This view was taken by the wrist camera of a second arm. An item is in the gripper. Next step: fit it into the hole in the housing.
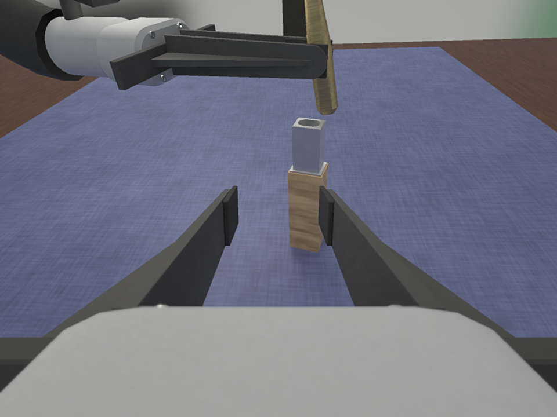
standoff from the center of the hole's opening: 3.5 mm

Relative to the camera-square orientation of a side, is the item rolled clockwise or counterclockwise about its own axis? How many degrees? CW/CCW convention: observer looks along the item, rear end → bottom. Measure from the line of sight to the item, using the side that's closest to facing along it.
8.7° clockwise
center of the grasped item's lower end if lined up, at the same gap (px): [309, 118]
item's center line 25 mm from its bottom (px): [323, 77]

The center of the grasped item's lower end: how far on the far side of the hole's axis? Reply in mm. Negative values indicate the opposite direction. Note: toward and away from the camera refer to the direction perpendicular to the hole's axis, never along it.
8.9

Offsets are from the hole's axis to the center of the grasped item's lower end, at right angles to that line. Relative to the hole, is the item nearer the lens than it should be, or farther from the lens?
Farther
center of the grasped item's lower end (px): [328, 113]
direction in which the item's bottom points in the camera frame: [0.21, 0.82, 0.54]
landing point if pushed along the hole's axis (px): [327, 118]
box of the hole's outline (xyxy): [297, 119, 320, 126]
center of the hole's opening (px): [309, 122]

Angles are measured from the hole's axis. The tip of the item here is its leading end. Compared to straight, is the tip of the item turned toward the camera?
Yes

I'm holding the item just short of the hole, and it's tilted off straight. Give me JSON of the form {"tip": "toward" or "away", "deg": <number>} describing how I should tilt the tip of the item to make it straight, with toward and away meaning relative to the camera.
{"tip": "away", "deg": 3.9}
